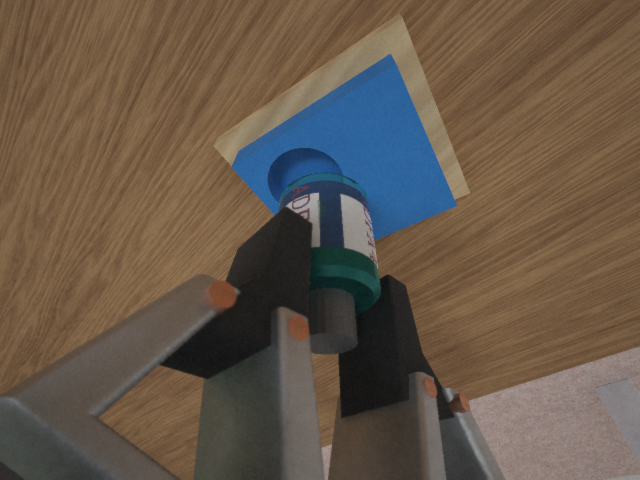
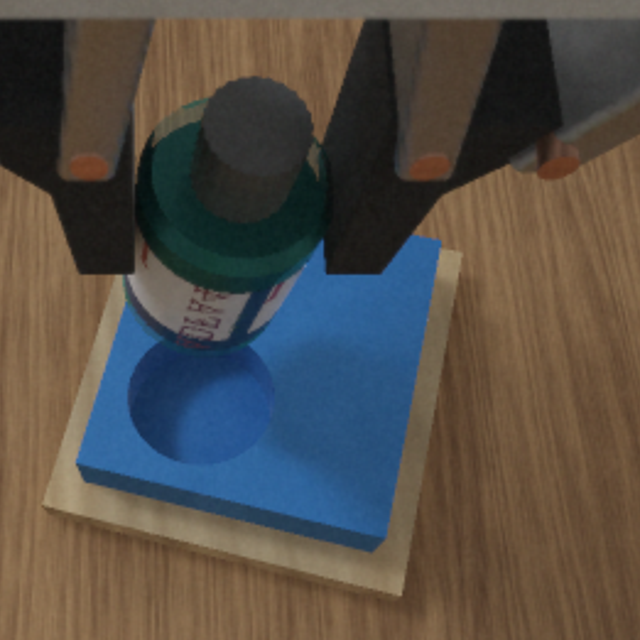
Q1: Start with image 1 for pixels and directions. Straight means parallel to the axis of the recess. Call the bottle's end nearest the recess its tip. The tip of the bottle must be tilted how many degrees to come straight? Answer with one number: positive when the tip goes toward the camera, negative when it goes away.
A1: -9.9°
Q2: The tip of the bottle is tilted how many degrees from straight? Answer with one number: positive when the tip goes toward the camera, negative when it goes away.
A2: +9.9°
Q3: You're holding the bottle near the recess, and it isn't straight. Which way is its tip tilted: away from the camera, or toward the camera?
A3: toward
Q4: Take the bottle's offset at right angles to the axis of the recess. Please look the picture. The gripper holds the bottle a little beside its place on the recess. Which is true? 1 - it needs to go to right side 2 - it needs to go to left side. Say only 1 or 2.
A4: 2
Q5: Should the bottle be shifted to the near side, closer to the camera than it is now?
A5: No
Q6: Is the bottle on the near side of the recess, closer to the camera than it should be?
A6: Yes
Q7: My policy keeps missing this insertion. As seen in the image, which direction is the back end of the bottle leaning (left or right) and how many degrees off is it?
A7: Right, 3.0 degrees
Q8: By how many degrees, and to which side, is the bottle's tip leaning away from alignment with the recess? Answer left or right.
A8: 3.0 degrees, left
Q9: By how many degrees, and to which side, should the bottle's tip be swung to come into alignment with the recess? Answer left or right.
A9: 3.0 degrees, right
